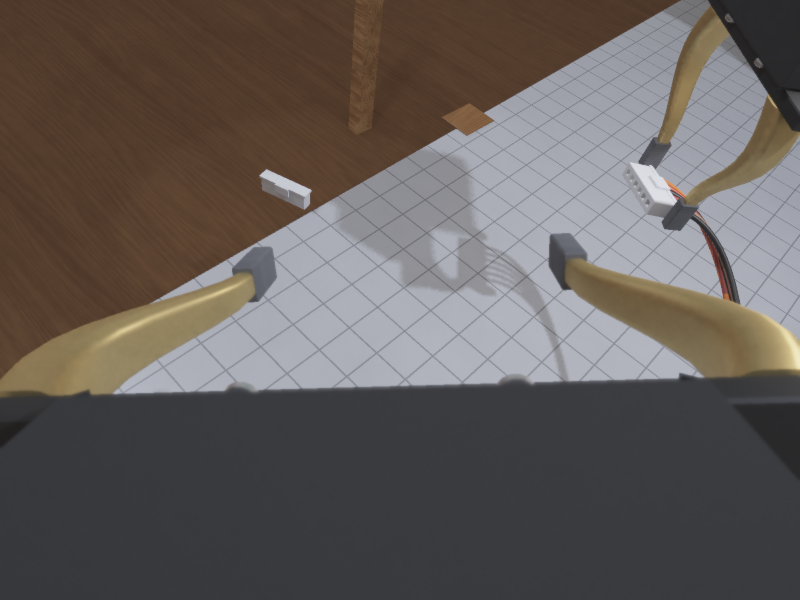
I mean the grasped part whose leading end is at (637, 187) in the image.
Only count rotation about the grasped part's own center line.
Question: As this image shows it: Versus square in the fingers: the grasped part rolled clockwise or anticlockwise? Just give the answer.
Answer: Anticlockwise
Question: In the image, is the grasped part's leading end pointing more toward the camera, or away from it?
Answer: Toward
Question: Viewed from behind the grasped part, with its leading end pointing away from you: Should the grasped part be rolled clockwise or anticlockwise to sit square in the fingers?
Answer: Anticlockwise
